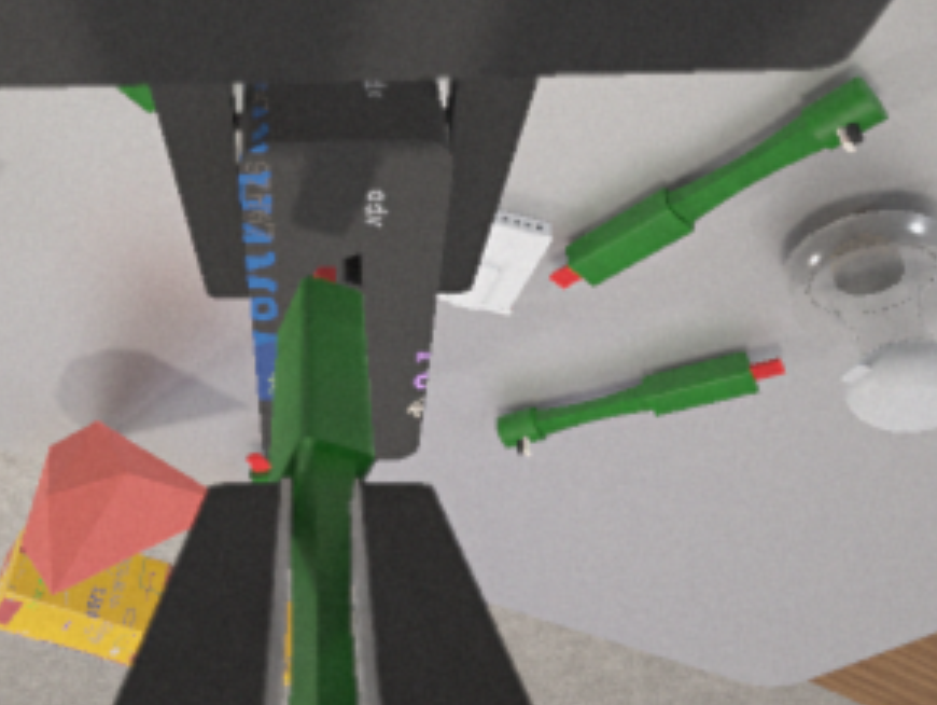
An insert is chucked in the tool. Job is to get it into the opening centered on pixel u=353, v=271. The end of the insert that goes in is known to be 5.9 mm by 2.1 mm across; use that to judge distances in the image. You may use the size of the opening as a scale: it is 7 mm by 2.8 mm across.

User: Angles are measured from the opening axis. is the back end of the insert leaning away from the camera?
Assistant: no
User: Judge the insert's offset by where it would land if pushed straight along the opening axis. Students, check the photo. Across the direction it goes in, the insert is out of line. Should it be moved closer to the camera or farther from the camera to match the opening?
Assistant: Farther
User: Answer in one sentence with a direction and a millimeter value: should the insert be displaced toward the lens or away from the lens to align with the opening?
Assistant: It should be displaced 9.1 mm away from the lens.
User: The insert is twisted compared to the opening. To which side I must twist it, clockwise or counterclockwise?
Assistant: Counterclockwise
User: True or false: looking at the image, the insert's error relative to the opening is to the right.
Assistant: False
